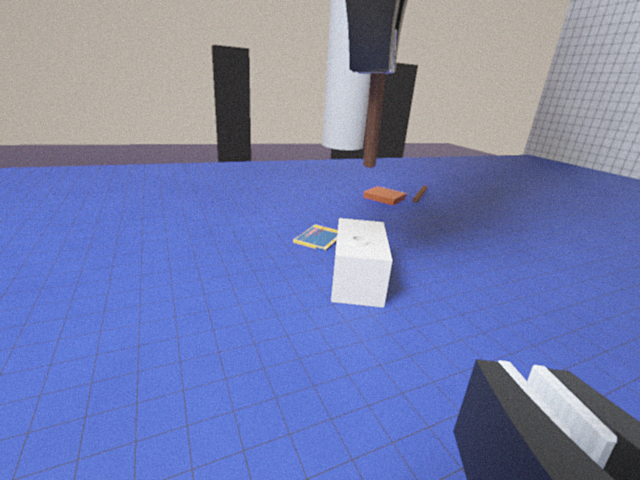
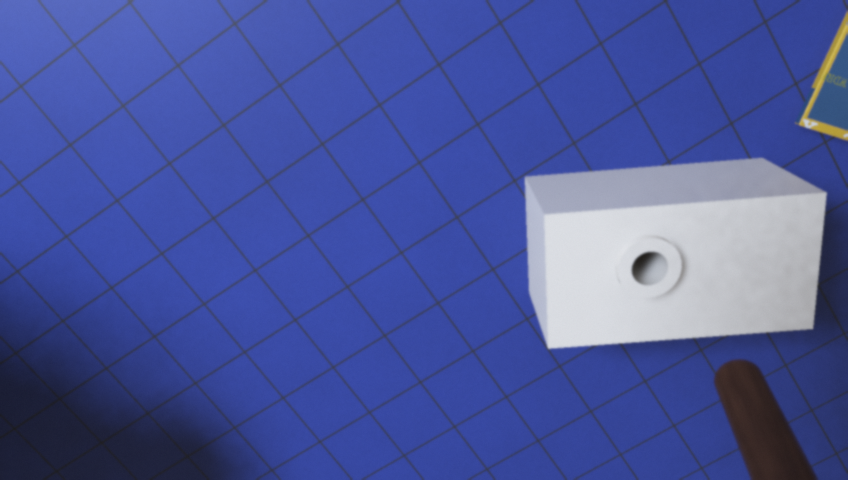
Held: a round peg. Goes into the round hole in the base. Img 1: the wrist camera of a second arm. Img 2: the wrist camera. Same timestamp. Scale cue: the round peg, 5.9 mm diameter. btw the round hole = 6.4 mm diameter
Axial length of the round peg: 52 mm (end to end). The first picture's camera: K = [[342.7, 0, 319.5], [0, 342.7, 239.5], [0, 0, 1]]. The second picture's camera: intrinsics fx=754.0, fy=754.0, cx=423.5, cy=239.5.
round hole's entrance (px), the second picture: [649, 268]
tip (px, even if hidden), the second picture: [737, 378]
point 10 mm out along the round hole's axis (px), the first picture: [361, 219]
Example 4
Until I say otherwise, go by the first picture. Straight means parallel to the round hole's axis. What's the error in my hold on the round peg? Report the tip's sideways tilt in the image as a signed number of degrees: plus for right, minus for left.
1.9°
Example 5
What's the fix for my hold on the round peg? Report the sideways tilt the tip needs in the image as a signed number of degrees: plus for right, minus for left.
-1.9°
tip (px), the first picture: [369, 165]
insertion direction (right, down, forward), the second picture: [0.00, -0.33, 0.94]
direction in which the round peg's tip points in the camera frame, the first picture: [-0.01, 0.82, 0.57]
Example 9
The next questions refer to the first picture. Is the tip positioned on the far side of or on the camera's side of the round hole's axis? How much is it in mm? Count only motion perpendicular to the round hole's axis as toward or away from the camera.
far side, 0.9 mm
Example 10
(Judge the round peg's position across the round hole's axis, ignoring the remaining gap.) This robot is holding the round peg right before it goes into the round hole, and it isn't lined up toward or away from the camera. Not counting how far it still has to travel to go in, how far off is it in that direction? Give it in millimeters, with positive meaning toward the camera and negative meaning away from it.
-0.9 mm
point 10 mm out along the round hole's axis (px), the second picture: [667, 291]
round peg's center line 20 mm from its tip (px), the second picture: [779, 469]
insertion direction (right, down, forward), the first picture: [-0.07, 0.91, 0.42]
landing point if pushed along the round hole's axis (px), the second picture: [654, 271]
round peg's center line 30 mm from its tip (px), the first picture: [375, 96]
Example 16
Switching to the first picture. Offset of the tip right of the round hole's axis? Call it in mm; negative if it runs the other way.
+0.6
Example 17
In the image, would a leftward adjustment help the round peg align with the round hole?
Yes
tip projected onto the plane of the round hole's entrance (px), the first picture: [360, 237]
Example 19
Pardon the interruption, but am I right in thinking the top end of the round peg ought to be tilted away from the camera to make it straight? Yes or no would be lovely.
Yes
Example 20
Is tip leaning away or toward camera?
away
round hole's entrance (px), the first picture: [358, 238]
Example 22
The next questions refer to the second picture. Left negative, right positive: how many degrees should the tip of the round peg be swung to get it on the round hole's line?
-10.3°
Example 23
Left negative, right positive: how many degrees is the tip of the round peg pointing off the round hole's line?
10.3°
